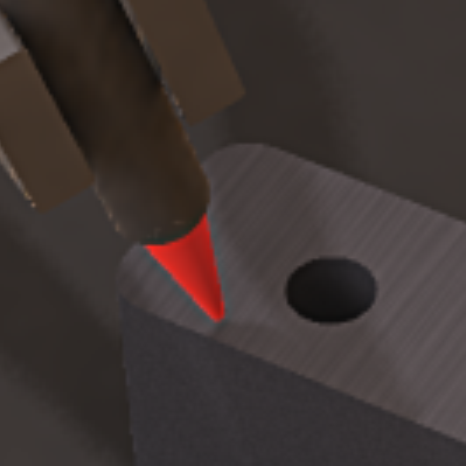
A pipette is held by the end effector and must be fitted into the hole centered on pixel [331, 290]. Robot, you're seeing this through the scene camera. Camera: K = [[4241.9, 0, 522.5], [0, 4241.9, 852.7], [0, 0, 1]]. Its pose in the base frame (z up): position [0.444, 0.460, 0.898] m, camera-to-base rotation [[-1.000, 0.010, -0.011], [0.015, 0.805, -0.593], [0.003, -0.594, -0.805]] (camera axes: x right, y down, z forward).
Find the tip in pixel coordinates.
[217, 313]
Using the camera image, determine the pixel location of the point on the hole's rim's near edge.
[333, 324]
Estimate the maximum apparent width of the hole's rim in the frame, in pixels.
93 px
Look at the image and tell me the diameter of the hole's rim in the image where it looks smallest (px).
67 px
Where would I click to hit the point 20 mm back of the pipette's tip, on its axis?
[156, 193]
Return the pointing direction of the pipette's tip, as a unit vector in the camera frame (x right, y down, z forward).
[0.17, 0.35, 0.92]
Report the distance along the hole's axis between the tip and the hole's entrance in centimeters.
0.15 cm
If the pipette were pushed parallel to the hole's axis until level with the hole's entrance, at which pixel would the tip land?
[218, 326]
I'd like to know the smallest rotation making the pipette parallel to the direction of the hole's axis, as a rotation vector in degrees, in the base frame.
[15, -11, 0]
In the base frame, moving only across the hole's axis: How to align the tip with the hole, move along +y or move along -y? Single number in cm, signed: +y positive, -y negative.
-0.40
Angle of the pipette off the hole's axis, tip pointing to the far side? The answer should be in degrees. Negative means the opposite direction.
15
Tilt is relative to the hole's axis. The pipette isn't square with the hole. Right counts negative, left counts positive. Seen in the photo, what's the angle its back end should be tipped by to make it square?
-11°
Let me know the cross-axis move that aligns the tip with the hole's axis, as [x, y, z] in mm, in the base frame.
[-9.3, -4.0, 0.0]
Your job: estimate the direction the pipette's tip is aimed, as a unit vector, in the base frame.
[-0.18, -0.26, -0.95]
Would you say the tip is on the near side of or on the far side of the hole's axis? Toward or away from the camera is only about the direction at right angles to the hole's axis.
near side
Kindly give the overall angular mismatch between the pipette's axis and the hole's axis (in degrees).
18°
